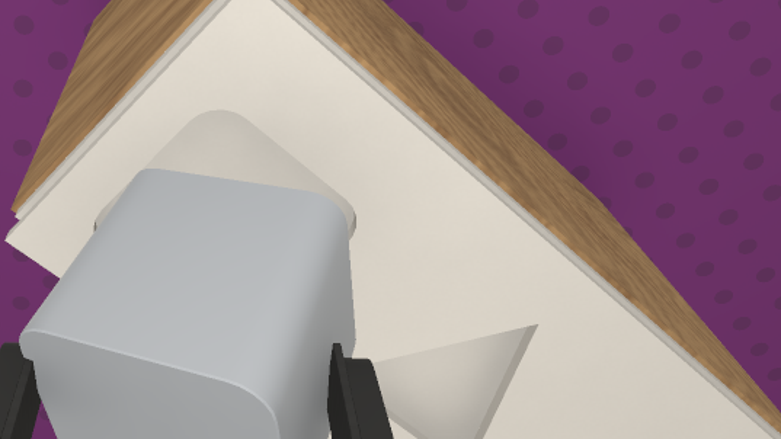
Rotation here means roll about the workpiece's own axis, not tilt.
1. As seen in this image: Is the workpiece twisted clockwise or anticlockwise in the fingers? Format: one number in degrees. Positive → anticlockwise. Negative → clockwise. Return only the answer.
12
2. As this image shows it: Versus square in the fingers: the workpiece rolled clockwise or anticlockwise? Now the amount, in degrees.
12 deg anticlockwise
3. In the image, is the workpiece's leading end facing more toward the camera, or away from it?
away
